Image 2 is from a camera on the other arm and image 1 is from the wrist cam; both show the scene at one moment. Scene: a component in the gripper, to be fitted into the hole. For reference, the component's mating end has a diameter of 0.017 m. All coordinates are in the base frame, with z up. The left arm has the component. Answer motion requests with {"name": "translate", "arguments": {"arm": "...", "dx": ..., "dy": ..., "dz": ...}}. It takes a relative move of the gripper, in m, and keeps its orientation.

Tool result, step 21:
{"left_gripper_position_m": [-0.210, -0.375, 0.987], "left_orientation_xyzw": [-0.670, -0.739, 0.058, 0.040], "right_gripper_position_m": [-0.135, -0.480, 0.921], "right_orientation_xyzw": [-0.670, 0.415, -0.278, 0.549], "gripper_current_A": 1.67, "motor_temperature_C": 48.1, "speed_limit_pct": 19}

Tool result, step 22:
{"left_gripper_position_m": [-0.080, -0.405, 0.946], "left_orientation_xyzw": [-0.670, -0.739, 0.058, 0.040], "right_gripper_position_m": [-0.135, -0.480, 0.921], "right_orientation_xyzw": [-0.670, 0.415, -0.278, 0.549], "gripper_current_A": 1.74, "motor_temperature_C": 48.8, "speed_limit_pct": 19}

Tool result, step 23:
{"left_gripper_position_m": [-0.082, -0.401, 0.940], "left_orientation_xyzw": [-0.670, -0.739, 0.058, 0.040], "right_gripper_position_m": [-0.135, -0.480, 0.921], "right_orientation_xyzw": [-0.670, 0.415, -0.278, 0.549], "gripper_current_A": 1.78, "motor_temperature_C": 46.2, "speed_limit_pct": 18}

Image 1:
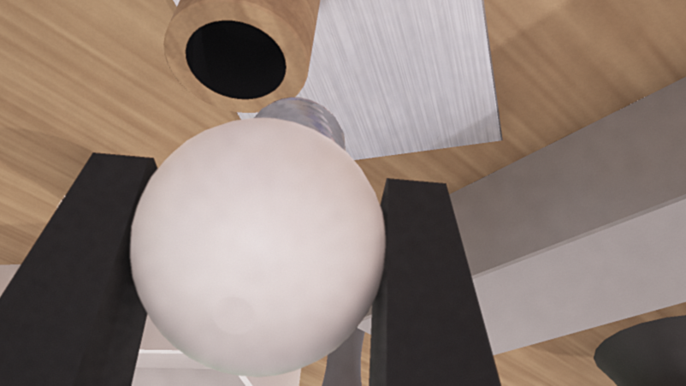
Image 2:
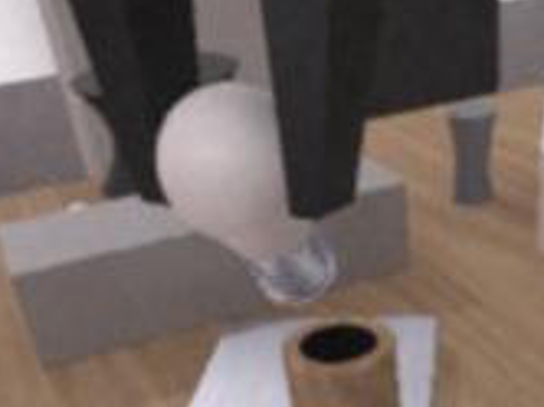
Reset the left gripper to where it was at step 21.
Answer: {"name": "translate", "arguments": {"arm": "left", "dx": -0.128, "dy": 0.026, "dz": 0.047}}
